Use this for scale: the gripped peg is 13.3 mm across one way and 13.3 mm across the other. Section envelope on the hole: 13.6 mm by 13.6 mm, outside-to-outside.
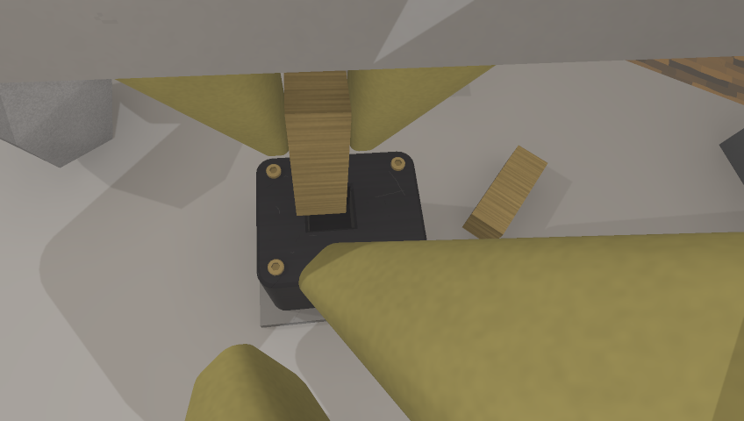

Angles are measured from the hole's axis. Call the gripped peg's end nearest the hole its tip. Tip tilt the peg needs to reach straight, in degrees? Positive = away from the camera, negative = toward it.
+9°
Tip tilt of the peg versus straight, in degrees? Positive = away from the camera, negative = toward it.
-9°
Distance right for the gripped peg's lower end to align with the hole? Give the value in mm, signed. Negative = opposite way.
3
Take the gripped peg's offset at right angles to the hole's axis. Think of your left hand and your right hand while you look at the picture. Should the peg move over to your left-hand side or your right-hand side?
It should move over to the right-hand side.
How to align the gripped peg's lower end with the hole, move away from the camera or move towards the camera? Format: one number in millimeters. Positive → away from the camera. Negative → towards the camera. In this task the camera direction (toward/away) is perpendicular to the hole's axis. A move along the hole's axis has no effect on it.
-1
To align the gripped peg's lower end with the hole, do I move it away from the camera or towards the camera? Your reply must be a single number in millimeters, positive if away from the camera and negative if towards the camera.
-1
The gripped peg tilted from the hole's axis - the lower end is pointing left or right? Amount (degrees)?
1 degree left
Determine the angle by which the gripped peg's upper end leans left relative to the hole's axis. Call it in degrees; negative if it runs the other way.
-1
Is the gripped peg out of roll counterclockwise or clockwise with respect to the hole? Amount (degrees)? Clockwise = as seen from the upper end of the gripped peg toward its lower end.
0 degrees
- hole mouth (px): x=329, y=207
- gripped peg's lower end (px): x=320, y=194
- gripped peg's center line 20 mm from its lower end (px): x=318, y=146
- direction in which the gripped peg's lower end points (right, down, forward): [-0.08, 0.54, 0.83]
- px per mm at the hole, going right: 3.4
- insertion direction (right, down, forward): [-0.08, 0.40, 0.91]
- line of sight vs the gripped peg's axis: 35 degrees
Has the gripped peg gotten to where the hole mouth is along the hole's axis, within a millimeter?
no
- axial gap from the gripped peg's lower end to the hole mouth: 8 mm
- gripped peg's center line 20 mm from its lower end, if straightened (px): x=317, y=157
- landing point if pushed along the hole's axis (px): x=320, y=205
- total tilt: 9 degrees
